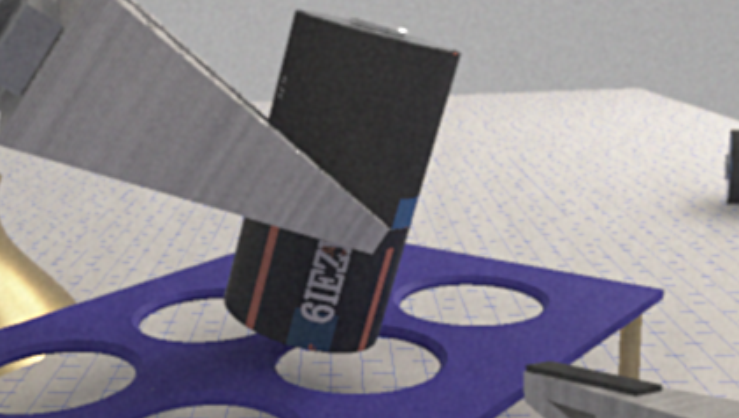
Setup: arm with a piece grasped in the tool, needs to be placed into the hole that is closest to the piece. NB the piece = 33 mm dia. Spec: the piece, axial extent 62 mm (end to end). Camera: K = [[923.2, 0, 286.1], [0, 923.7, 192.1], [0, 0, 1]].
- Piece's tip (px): [300, 318]
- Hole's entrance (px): [357, 355]
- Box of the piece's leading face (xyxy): [223, 286, 376, 355]
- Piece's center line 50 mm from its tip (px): [363, 85]
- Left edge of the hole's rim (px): [275, 357]
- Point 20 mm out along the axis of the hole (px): [354, 261]
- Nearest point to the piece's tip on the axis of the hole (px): [356, 324]
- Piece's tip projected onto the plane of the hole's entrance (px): [301, 348]

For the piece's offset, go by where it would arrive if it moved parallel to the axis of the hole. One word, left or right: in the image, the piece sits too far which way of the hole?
left

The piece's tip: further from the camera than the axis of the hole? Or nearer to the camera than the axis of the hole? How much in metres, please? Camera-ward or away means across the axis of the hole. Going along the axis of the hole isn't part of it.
Further, 0.005 m

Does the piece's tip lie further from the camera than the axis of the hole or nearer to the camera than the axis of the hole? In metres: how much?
Further, 0.005 m

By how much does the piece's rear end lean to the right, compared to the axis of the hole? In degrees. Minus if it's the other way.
+17
